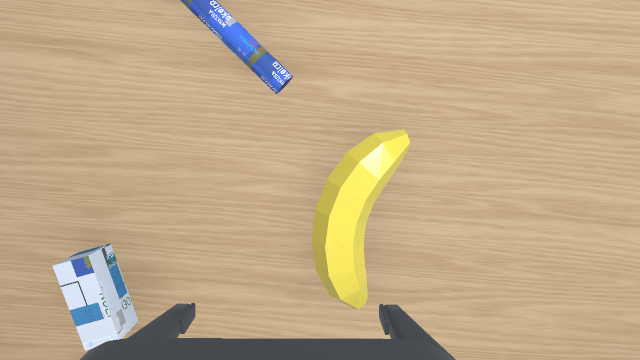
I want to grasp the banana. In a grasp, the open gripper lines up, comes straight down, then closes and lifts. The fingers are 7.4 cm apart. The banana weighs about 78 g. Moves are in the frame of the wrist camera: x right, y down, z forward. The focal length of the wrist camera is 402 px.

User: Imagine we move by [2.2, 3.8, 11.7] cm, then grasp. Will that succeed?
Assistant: No
